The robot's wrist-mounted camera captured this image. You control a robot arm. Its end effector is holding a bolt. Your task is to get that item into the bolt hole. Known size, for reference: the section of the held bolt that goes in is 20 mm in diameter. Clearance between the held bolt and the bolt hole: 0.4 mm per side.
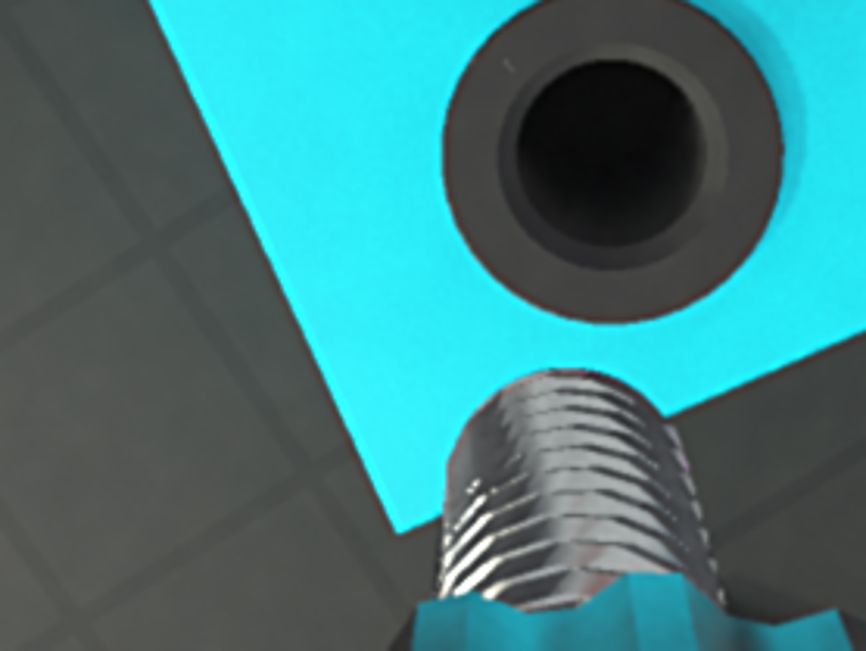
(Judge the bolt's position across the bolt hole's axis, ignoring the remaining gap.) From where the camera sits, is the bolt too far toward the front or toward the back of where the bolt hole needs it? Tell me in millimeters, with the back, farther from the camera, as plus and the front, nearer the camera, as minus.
+15.6 mm

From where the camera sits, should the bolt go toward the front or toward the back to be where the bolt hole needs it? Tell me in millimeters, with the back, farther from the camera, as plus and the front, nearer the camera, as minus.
-15.6 mm

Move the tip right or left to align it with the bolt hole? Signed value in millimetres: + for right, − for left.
+8.8

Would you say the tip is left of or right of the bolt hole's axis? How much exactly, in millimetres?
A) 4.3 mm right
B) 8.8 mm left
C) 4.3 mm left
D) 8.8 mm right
B

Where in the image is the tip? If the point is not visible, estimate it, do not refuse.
(566, 480)

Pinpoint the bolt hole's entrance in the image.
(612, 157)

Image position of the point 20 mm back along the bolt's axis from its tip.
(576, 622)

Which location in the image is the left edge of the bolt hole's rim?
(516, 172)

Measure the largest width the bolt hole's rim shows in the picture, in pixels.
194 px

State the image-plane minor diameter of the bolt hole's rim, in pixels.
190 px

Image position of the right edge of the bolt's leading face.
(677, 463)

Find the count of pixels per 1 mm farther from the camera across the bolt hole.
9.2

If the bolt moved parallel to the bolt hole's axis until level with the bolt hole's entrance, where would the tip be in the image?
(554, 311)

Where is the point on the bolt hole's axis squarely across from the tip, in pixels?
(645, 275)
